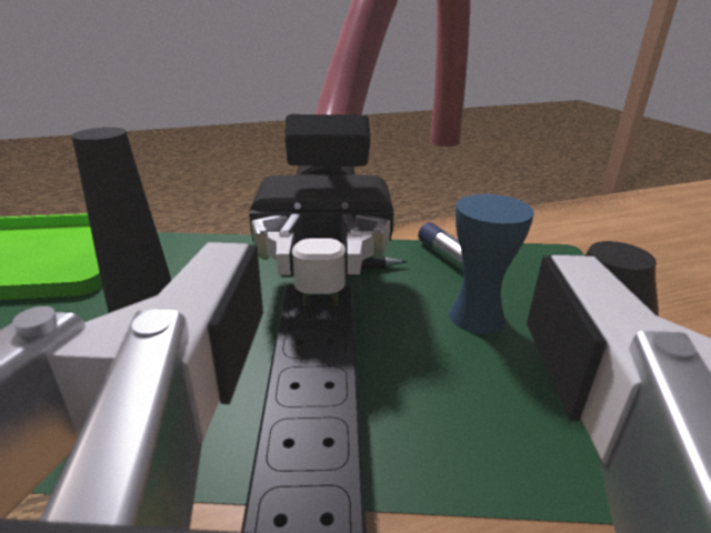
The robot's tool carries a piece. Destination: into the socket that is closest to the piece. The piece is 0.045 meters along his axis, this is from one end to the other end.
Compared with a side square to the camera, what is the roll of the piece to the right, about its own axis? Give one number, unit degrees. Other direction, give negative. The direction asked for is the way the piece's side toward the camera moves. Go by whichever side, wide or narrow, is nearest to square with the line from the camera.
-3

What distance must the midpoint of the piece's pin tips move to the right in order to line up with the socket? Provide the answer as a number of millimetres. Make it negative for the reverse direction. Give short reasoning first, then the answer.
Bottom at [320, 305], socket at [317, 306]
Gap along the axis ≈ 5.3 mm
Pushed straight in, it lands at [320, 311]
Its miss has a component of 3.6 px to the right
Scale that way ≈ 1.46 px/mm
Offset = 3.6 / 1.46 = 2.5 mm
Final answer: -2.5

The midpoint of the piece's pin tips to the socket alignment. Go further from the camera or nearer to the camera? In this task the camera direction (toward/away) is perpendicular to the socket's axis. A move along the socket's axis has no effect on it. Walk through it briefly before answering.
Bottom at [320, 305], socket at [317, 306]
Gap along the axis ≈ 5.3 mm
Pushed straight in, it lands at [320, 311]
Its miss has a component of 5.8 px nearer to the camera
Scale that way ≈ 0.84 px/mm
Offset = 5.8 / 0.84 = 6.9 mm
Final answer: further

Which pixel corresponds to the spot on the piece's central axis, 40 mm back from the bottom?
[318, 253]

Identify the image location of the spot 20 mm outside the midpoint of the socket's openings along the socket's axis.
[316, 281]

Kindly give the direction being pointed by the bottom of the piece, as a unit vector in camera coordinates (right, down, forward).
[-0.01, 0.87, 0.49]

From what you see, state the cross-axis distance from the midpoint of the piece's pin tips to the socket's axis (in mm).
7.3 mm
